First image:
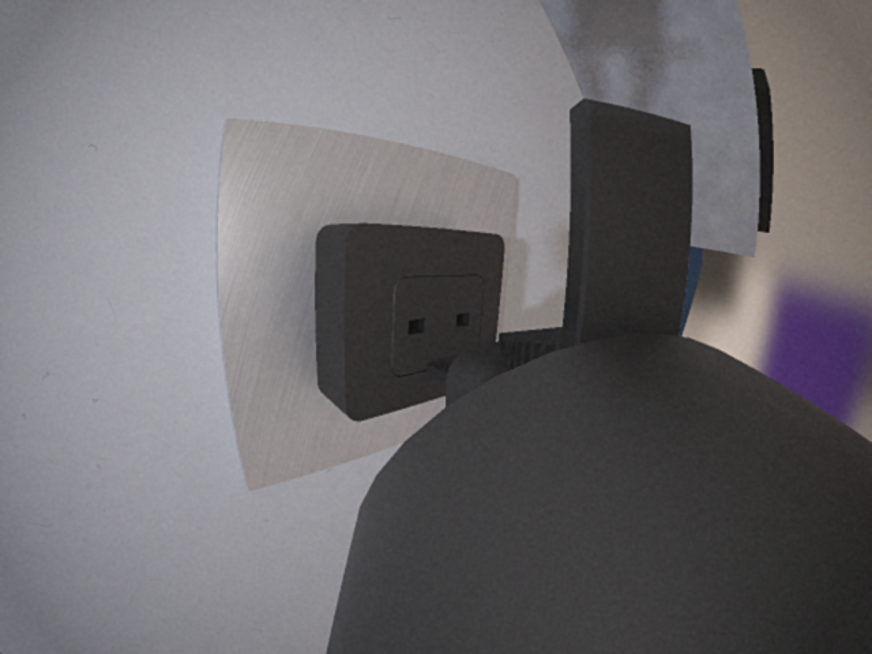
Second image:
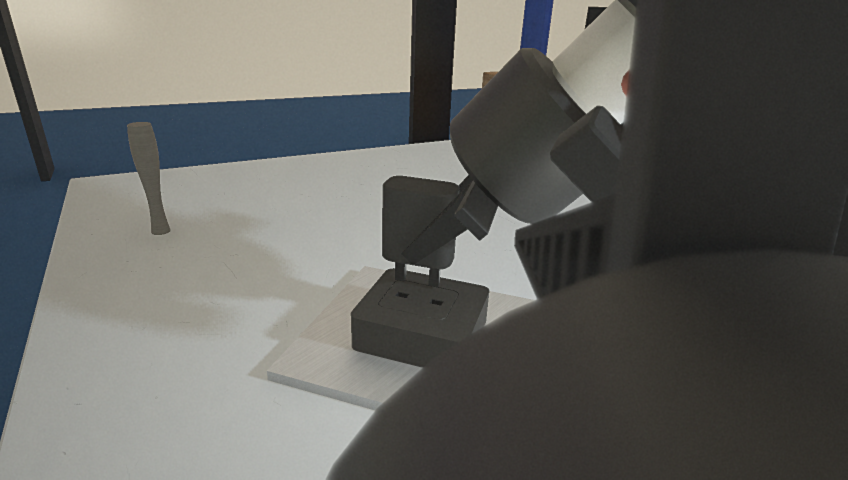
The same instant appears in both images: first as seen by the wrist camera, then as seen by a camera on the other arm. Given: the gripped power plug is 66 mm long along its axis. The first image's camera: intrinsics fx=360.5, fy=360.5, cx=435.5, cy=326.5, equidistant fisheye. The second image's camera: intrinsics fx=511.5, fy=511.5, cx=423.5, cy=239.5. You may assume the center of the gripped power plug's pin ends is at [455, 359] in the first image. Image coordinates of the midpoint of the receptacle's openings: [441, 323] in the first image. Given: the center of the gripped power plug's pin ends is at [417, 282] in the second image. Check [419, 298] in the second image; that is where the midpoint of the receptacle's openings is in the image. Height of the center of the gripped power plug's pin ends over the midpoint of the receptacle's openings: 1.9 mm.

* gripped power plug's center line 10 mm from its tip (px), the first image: [474, 367]
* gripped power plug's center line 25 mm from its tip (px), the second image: [418, 247]
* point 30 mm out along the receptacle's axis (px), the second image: [420, 254]
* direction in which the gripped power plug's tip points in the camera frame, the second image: [-0.04, 0.89, 0.45]
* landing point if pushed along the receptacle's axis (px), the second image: [417, 285]
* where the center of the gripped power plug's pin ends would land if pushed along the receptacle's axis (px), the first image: [451, 358]
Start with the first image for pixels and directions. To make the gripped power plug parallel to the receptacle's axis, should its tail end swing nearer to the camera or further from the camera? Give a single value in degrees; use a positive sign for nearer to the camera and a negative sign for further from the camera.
-1
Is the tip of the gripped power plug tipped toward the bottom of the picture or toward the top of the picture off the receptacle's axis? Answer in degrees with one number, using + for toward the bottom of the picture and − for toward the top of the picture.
0
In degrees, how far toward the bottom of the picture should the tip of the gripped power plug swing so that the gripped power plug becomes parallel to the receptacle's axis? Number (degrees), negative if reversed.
0
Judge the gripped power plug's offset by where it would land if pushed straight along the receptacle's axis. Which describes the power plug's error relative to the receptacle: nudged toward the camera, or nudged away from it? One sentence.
It's nudged away from the camera.
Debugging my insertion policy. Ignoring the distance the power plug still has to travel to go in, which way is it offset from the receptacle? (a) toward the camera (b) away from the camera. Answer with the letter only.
b
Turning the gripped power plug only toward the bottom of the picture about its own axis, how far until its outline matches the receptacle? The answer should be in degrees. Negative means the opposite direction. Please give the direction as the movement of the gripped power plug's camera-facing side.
-3
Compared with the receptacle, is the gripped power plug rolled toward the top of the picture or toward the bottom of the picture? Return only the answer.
down
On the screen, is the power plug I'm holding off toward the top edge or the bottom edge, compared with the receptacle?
bottom
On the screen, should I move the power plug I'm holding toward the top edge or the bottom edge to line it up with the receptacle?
top
